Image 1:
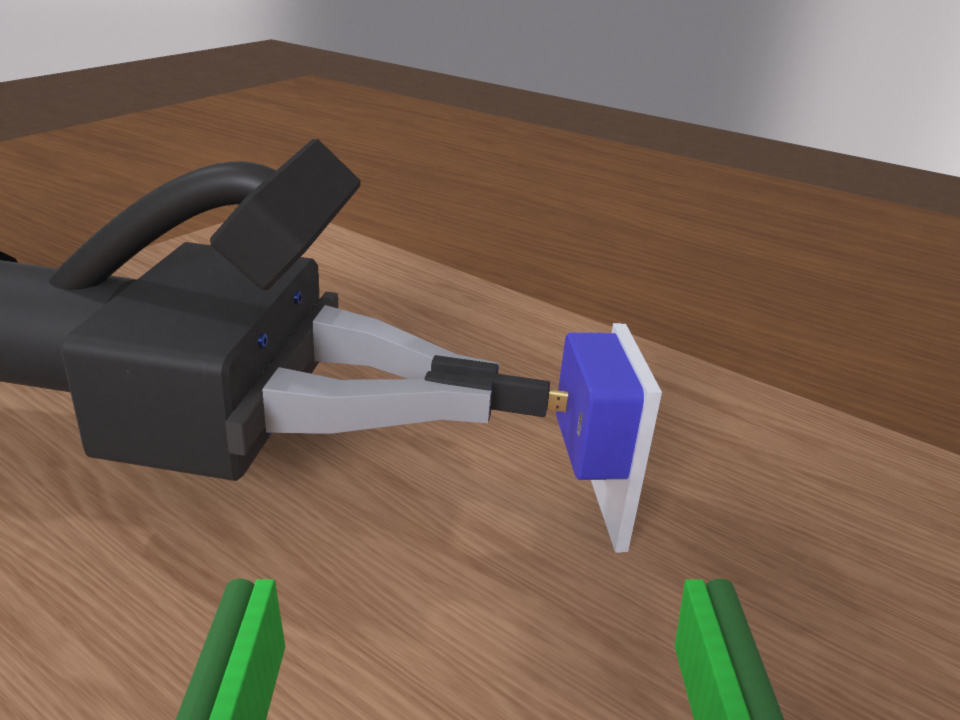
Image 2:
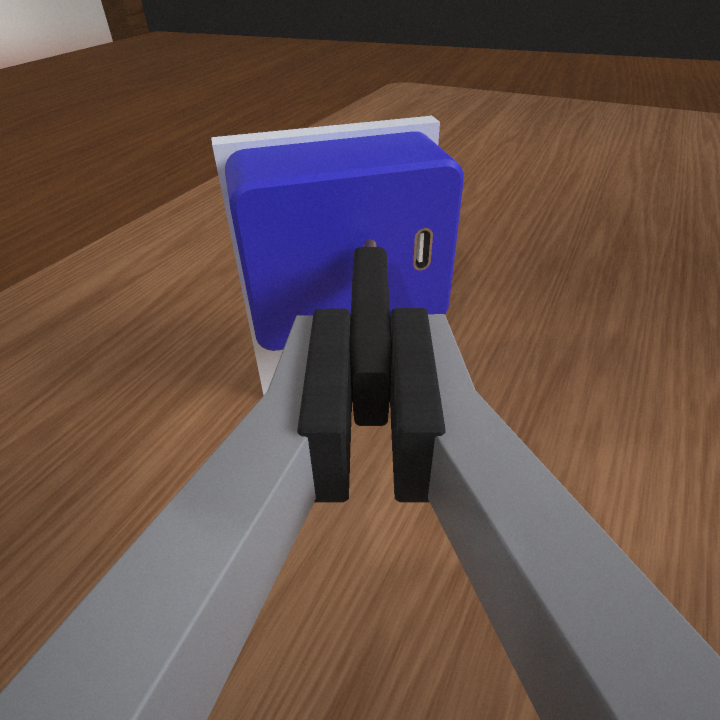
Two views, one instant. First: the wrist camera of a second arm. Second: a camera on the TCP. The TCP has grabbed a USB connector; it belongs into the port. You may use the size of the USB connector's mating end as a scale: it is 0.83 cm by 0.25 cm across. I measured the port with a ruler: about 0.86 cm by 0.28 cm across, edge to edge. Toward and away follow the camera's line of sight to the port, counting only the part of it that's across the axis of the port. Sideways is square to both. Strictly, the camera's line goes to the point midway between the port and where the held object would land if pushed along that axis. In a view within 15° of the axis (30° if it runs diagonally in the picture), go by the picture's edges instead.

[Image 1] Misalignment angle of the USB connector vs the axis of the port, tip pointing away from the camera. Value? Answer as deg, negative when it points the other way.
-12.6

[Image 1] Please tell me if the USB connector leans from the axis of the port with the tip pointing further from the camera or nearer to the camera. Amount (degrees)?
nearer, 12.6 degrees

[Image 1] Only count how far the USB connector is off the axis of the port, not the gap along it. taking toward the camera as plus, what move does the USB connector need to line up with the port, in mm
+9.1 mm

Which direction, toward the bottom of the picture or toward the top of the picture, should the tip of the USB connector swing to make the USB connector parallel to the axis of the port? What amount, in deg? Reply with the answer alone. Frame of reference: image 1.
up, 8.5 degrees

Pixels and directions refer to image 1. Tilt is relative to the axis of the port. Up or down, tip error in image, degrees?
Down 8.5°

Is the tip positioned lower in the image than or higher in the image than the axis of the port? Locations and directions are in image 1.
higher

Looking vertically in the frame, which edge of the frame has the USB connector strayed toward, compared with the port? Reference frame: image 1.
The top edge
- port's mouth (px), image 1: [579, 424]
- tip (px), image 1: [567, 402]
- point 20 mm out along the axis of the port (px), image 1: [522, 424]
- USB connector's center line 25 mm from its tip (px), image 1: [498, 392]
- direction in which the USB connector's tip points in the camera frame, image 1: [0.98, 0.14, -0.11]
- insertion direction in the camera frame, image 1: [0.99, 0.01, 0.12]
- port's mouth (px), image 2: [422, 249]
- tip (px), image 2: [370, 258]
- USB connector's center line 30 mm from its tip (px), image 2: [370, 357]
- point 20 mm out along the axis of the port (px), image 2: [461, 303]
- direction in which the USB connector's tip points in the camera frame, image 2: [0.01, -0.66, 0.75]
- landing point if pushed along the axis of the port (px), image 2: [367, 253]
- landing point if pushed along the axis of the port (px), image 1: [573, 402]
